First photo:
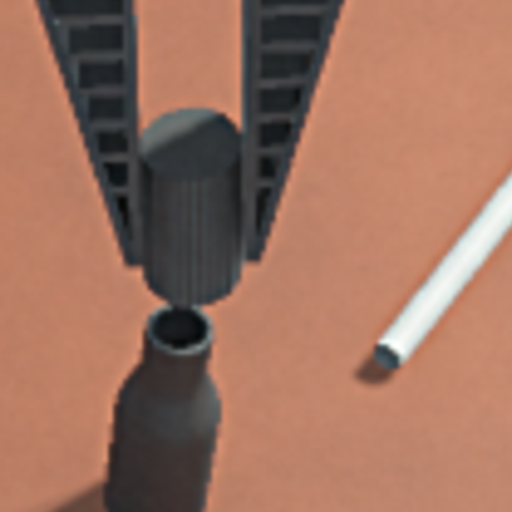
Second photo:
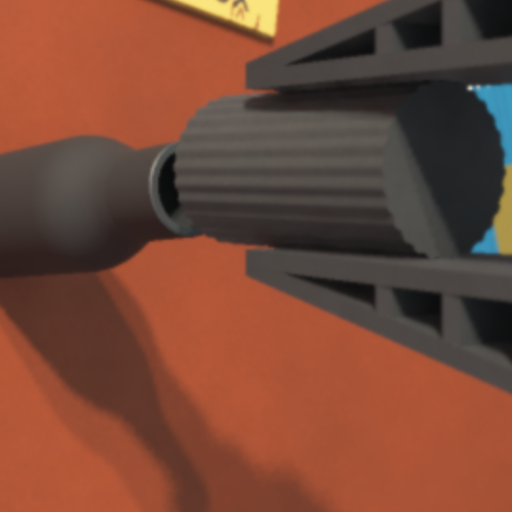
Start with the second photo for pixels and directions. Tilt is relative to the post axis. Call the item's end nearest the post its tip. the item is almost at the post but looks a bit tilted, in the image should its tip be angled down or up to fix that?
its tip should be angled down.

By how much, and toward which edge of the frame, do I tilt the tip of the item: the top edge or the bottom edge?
6° toward the bottom edge

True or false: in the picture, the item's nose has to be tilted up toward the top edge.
False

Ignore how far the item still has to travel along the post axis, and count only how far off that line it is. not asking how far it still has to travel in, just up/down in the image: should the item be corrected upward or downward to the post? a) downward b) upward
a

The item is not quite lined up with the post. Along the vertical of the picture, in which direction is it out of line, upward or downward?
Upward

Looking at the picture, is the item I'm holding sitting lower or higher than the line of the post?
higher

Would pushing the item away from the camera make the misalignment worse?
No

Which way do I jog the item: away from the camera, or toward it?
away

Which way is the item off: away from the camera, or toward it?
toward
